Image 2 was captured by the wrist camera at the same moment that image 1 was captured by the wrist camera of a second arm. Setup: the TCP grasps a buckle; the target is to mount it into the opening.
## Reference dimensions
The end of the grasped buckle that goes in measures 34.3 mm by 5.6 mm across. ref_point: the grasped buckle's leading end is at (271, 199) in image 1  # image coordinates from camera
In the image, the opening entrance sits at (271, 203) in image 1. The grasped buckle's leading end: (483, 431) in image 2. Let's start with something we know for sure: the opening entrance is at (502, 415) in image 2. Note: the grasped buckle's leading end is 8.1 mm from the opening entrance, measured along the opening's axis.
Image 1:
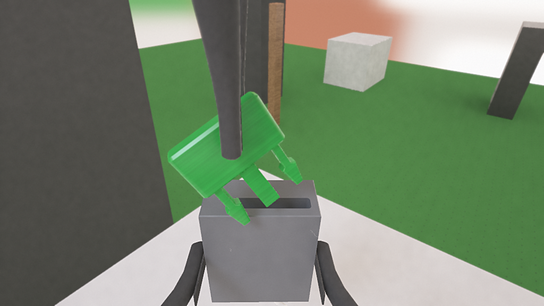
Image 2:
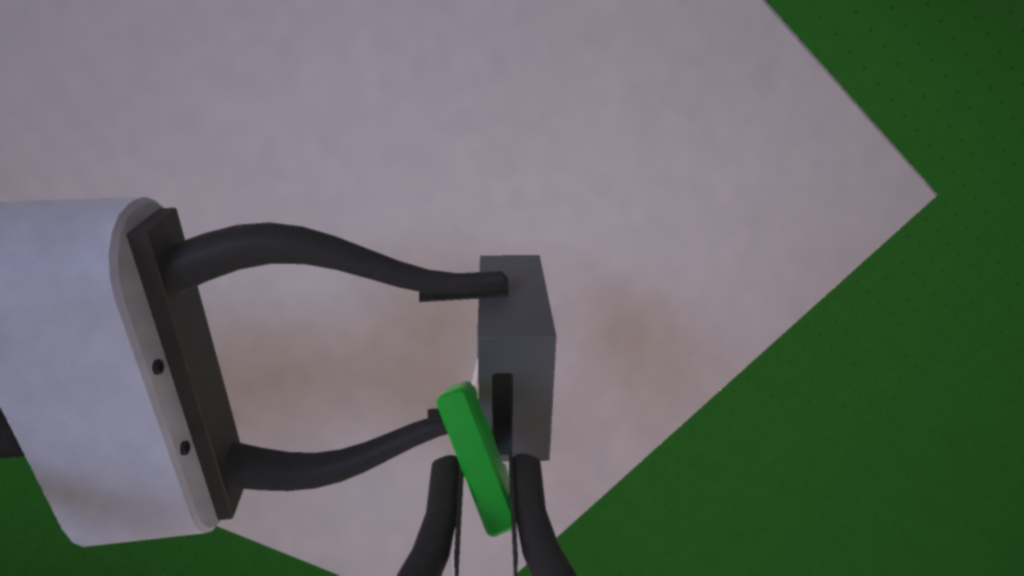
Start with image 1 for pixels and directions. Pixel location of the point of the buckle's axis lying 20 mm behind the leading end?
(245, 167)
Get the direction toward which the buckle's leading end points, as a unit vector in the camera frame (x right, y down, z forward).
[0.50, 0.71, 0.50]
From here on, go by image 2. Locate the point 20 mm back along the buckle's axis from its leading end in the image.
(480, 444)
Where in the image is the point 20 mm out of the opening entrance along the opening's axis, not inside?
(504, 457)
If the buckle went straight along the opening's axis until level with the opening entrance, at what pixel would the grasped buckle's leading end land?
(483, 415)
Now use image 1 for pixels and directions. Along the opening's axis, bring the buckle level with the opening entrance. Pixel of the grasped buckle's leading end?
(271, 213)
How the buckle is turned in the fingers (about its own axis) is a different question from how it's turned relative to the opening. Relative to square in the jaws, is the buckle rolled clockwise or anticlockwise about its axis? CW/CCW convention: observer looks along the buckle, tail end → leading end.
Anticlockwise
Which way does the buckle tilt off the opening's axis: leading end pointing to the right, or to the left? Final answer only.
Right
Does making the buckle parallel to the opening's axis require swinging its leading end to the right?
No
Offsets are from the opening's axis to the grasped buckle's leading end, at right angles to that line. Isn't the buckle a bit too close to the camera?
Yes
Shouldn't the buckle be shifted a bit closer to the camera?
No
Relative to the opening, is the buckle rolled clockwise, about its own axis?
No
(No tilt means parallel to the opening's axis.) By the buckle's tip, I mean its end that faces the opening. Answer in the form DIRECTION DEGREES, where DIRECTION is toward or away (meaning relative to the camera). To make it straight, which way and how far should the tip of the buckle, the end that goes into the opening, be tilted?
toward 3
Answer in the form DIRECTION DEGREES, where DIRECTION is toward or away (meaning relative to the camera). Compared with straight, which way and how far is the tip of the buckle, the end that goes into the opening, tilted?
away 3
